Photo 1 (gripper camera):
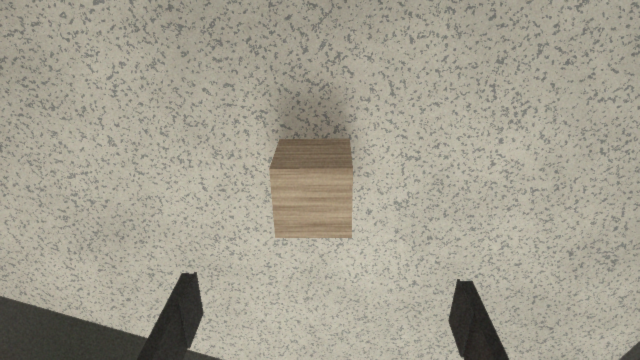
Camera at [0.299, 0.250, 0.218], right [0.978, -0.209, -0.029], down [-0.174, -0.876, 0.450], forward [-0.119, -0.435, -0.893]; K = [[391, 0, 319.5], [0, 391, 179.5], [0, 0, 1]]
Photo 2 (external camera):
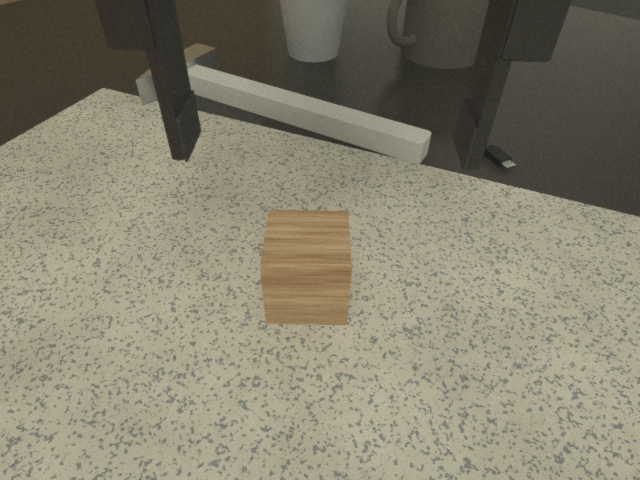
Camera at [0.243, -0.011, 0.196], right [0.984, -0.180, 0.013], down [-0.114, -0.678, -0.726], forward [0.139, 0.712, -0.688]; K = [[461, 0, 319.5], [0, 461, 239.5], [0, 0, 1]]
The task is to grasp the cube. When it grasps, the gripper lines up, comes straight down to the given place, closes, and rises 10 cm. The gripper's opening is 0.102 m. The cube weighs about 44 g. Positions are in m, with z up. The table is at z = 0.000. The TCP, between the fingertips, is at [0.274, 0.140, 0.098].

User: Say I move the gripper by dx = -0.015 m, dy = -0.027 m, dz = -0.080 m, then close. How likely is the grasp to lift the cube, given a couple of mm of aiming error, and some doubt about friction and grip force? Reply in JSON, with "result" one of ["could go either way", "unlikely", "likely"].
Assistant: {"result": "unlikely"}

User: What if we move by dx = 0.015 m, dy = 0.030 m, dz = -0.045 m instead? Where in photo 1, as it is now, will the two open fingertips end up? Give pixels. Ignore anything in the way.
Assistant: [236, 173] and [454, 178]

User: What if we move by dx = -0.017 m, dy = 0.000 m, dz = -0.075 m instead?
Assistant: [211, 206] and [386, 210]

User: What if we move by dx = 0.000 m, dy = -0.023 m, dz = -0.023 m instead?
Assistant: [230, 295] and [442, 301]

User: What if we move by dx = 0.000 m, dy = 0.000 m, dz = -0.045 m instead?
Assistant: [226, 231] and [428, 236]
